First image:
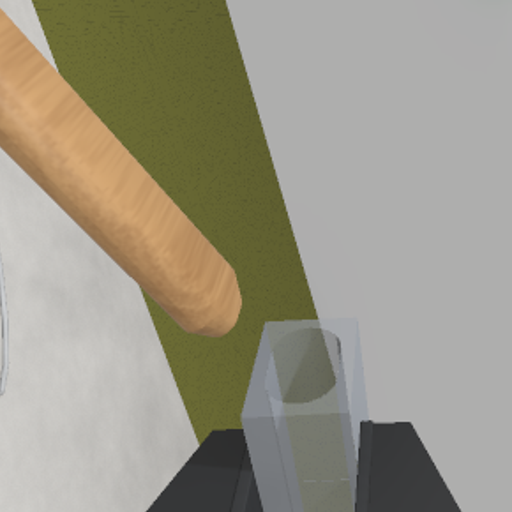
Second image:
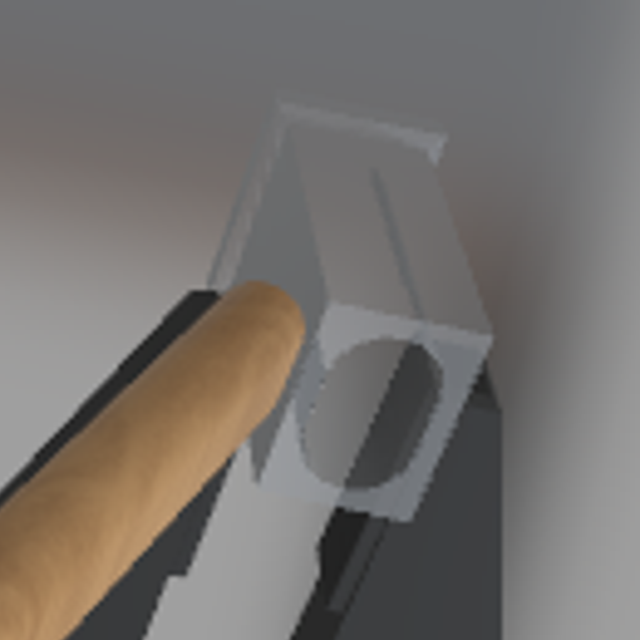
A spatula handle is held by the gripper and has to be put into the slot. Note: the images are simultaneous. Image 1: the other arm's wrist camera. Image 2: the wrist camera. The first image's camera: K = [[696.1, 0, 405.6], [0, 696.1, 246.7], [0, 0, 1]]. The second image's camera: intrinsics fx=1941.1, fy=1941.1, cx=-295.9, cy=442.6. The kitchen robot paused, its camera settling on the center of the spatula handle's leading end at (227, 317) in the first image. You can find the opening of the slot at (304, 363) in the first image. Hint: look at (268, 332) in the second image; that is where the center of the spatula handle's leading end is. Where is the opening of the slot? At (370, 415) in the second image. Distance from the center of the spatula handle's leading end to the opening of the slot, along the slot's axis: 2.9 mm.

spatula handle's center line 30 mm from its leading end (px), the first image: (73, 154)
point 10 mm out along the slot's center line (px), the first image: (293, 303)
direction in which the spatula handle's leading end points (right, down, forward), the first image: [0.50, 0.71, 0.50]
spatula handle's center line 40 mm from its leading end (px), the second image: (41, 564)
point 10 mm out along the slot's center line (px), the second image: (386, 482)
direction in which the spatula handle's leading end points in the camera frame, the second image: [0.58, -0.43, 0.69]
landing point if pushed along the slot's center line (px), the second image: (265, 314)
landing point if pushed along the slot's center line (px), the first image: (231, 333)
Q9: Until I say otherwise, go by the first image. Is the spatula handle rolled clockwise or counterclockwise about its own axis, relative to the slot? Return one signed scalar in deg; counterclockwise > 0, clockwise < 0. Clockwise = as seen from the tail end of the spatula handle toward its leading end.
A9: -1
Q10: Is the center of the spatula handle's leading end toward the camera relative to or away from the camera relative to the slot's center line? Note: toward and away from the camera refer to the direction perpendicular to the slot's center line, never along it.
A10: away
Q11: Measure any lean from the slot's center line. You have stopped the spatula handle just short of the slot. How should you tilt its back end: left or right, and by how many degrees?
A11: Right, 26°
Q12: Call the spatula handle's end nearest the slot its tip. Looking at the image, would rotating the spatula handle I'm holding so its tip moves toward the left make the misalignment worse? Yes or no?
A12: No
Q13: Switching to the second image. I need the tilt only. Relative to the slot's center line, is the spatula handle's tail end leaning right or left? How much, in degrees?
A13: left, 25°
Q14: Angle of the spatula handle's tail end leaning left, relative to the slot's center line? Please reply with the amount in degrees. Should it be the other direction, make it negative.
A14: 25
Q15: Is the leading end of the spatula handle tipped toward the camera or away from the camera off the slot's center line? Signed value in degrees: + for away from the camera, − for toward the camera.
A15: 11
